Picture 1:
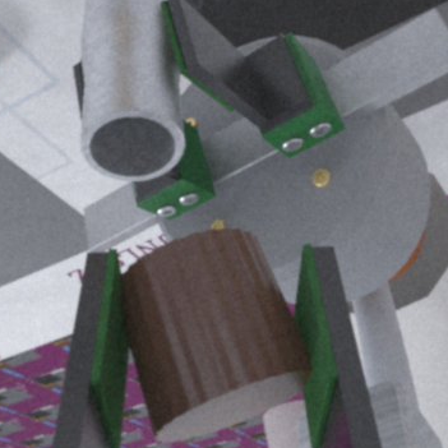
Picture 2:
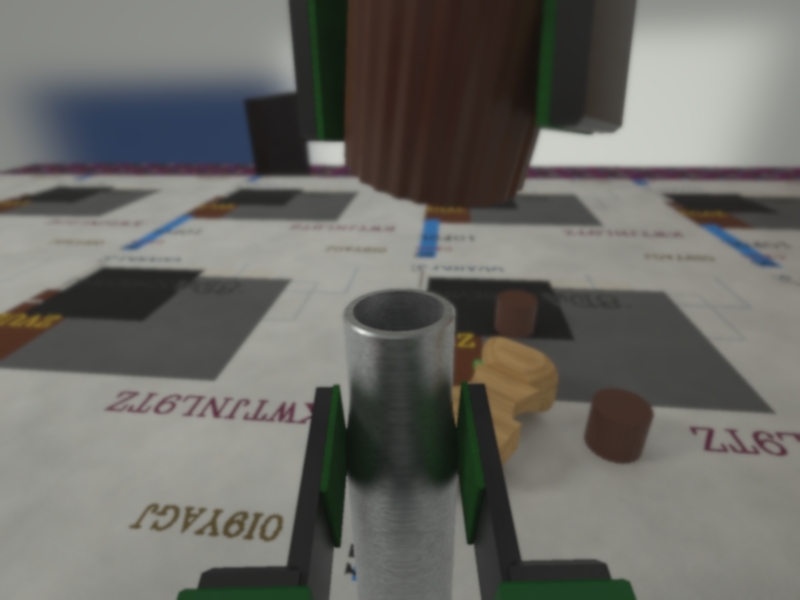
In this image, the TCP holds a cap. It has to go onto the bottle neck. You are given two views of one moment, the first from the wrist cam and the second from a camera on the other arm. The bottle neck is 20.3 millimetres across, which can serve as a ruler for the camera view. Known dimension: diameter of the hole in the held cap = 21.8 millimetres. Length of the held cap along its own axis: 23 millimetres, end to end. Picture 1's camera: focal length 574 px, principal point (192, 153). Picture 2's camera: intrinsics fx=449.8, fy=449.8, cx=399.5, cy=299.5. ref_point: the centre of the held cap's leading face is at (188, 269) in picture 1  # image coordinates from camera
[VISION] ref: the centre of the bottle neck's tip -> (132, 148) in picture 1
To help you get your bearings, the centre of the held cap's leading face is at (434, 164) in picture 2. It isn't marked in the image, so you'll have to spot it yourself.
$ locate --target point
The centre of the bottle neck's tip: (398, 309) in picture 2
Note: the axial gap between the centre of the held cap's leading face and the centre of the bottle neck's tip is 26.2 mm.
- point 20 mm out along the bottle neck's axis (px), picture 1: (133, 232)
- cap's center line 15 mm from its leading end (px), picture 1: (219, 356)
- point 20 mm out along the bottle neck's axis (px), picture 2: (396, 198)
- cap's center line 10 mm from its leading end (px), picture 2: (446, 89)
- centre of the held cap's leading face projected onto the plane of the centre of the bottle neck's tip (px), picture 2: (432, 329)
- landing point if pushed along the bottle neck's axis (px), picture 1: (179, 156)

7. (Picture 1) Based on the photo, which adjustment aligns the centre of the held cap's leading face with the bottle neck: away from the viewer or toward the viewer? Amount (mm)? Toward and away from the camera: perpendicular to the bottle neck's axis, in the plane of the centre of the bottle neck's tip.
2.9 mm toward

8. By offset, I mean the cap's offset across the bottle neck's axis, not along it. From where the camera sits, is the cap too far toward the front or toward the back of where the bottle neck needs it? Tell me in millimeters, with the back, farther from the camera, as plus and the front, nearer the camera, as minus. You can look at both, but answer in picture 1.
+2.9 mm

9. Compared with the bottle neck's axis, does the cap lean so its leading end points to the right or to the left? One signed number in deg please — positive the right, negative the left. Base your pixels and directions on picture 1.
-15

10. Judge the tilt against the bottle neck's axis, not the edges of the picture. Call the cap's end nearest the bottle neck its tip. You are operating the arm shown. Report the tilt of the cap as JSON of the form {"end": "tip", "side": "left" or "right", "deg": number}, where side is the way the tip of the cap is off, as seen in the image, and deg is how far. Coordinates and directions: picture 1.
{"end": "tip", "side": "left", "deg": 15}

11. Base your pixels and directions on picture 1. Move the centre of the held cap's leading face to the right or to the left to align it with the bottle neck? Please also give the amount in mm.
9.0 mm left

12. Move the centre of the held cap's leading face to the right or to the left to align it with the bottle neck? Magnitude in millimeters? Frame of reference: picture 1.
9.0 mm left

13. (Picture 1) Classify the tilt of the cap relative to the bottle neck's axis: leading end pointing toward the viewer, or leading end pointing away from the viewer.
toward

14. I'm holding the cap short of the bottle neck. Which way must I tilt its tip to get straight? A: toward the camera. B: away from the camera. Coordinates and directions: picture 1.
B
